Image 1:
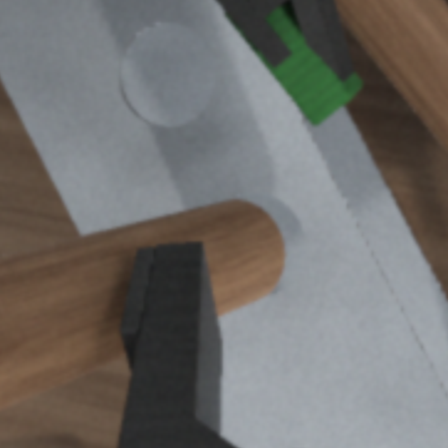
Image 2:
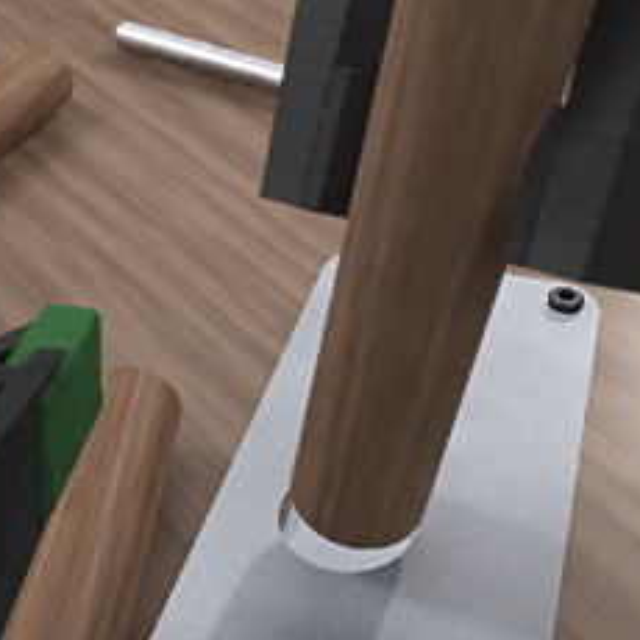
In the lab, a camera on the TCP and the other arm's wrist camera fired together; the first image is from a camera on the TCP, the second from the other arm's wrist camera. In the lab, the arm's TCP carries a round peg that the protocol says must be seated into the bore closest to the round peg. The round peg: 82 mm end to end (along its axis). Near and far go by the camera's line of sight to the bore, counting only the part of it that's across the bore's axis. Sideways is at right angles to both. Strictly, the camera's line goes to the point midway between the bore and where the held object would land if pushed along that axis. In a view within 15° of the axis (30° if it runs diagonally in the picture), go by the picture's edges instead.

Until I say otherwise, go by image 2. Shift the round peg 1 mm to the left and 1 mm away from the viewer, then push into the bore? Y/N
No. Swing the round peg's rear end 9° to the left and 6° away from the viewer, pivoting on its tip. Then make that move, and slide it straight in.

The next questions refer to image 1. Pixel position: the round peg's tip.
(238, 251)

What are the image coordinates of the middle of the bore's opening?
(254, 244)

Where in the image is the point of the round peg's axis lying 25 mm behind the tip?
(158, 277)

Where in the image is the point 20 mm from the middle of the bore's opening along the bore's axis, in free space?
(217, 262)

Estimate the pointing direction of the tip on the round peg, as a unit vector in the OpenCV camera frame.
[0.38, -0.07, 0.92]

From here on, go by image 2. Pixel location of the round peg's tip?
(358, 491)

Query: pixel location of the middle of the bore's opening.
(347, 517)

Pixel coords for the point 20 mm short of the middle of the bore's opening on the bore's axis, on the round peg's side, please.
(350, 400)

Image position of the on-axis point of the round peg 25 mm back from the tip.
(395, 355)

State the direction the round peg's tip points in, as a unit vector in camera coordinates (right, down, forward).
[-0.15, 0.77, 0.62]

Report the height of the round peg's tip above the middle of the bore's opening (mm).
5

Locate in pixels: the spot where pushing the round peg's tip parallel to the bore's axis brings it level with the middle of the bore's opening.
(356, 520)

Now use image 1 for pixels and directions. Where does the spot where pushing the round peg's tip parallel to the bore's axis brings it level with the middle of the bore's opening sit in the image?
(247, 247)

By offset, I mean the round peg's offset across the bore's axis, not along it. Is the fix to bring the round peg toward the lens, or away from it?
Toward the lens, 1 mm.

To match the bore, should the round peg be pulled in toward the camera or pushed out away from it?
Pulled in
